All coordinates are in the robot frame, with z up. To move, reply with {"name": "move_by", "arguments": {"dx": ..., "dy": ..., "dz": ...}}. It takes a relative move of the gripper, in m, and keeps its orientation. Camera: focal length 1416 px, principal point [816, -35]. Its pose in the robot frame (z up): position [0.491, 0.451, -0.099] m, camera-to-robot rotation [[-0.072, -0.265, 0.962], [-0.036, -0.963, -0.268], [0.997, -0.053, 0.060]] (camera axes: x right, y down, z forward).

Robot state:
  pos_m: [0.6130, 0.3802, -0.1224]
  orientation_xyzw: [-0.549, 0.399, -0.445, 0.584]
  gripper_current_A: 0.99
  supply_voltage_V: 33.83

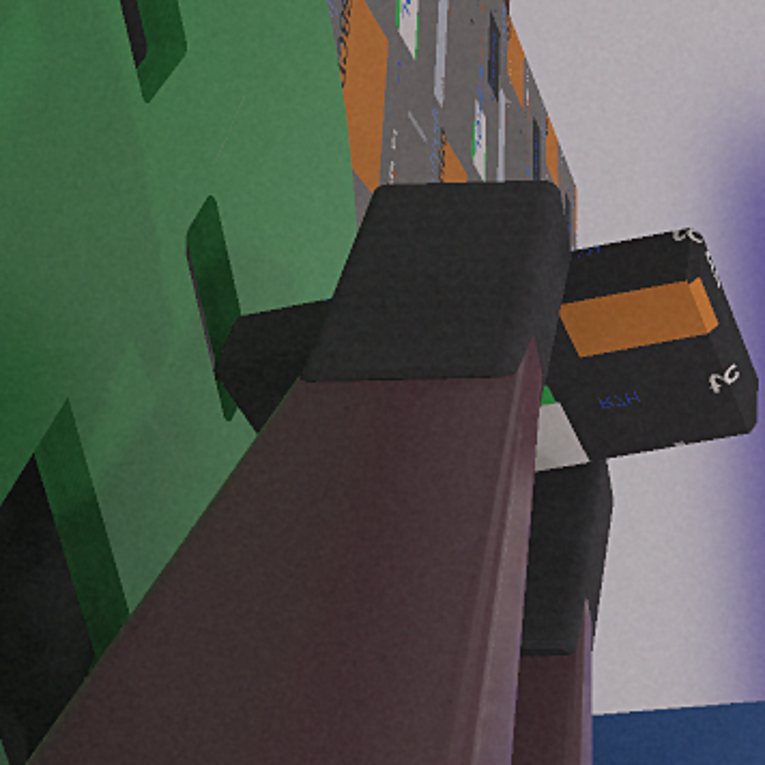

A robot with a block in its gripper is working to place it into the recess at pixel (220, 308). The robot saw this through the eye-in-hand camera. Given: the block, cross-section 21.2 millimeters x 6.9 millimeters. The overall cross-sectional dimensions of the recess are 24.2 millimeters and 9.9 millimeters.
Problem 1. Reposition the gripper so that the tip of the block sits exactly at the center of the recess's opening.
{"name": "move_by", "arguments": {"dx": 0.0172, "dy": 0.0028, "dz": -0.0098}}

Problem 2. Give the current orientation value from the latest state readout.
[-0.549, 0.399, -0.445, 0.584]
